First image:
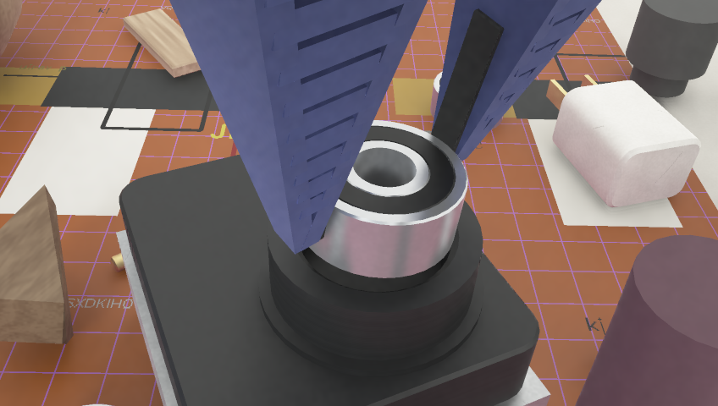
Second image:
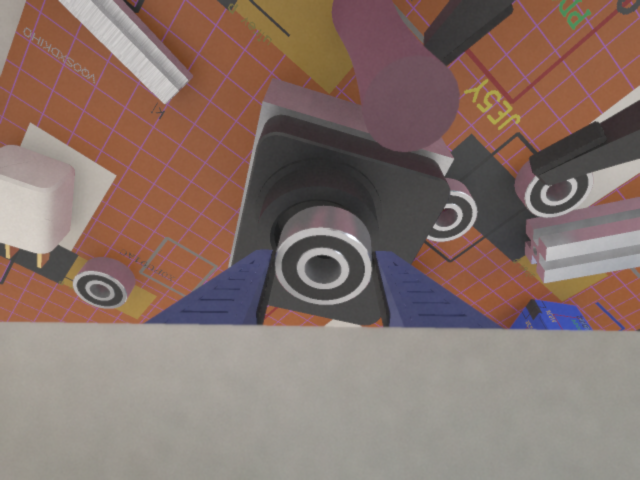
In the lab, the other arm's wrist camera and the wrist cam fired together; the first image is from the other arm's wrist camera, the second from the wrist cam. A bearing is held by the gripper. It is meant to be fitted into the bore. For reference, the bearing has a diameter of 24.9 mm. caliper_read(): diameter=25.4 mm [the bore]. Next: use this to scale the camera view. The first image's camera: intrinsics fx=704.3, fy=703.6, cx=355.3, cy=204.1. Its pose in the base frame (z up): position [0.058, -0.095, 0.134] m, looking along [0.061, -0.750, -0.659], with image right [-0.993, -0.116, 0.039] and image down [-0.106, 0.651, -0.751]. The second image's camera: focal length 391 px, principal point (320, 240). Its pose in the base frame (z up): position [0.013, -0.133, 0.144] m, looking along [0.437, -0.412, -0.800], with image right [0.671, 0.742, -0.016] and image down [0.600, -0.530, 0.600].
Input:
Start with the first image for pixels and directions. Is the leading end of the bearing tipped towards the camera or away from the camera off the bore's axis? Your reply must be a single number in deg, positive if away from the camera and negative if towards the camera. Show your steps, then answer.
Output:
Leading end at (375, 219)
10 mm back along its center line: (384, 169)
If it were straight, that would be at (379, 170)
The difference has a component of 0.6 px away from the camera
At about 4.19 px/mm, that's 0.6 / 4.19 = 0.1 mm
Its rear end leans asin(0.1 / 10) = 1° that way, so its leading end points towards the camera
So: -1
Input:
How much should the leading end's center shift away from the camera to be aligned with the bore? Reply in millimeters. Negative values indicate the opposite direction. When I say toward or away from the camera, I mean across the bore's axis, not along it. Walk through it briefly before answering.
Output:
The first image: leading end at (375, 219), bore at (375, 229)
The second image: leading end at (325, 245), bore at (317, 240)
Let g be the gap along the axis, d the offset away from the first image's camera, and s the offset to the right in the first image
s ≈ 0.0 mm
In the first image it looks 1.5 mm out along the axis: 0.73 g + 0.68 d = 1.5
In the second image it looks 2.1 mm across the axis (right is positive): -0.69 d - 0.72 s = 2.1
Solving: g = 4.9 mm, d = -3.0 mm
So: 3.0
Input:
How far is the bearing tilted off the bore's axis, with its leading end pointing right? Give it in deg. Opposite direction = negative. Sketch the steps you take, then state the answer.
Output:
Leading end at (375, 219)
10 mm back along its center line: (384, 169)
If it were straight, that would be at (379, 170)
The difference has a component of 4.3 px right
At about 6.77 px/mm, that's 4.3 / 6.77 = 0.6 mm
Its rear end leans asin(0.6 / 10) = 3° that way, so its leading end points left
So: -3
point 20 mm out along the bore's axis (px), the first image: (383, 130)
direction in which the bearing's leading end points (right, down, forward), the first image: [-0.10, 0.75, 0.65]
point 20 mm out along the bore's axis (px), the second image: (316, 289)
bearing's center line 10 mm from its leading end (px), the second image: (323, 268)
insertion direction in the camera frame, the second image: [0.02, -0.60, 0.80]
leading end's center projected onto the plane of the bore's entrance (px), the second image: (325, 234)
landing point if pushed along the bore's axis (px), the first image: (374, 242)
